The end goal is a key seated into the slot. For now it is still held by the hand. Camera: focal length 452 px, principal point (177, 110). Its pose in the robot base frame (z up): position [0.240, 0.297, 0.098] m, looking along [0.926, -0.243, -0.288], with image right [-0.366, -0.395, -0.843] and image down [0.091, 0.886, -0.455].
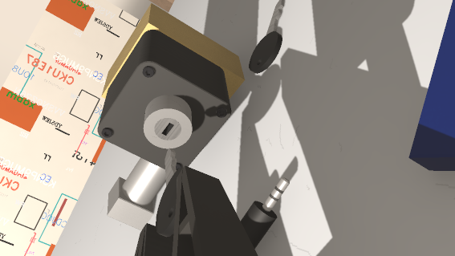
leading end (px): (170, 150)
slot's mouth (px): (167, 129)
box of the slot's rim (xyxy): [161, 122, 174, 135]
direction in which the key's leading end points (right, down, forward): [-0.05, -0.40, 0.91]
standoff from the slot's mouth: 20 mm

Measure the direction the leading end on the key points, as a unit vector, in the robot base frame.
[0.83, -0.56, -0.03]

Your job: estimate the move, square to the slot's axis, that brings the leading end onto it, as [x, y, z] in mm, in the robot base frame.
[2.0, 2.1, -0.1]

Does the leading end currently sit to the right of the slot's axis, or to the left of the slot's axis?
right

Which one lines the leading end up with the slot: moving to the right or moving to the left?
left

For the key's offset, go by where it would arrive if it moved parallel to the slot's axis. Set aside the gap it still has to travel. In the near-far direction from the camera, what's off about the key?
It's too near the camera.

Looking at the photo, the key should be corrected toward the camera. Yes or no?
No

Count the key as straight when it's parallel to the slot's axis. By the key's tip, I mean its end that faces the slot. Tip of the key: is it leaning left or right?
Left.

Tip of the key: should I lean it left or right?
Right.

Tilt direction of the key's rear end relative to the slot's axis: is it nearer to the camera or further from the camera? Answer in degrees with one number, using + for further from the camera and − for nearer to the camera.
-9

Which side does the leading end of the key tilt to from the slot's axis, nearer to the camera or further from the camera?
further

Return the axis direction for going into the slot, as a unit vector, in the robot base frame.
[0.73, -0.68, 0.00]
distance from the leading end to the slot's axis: 3 mm
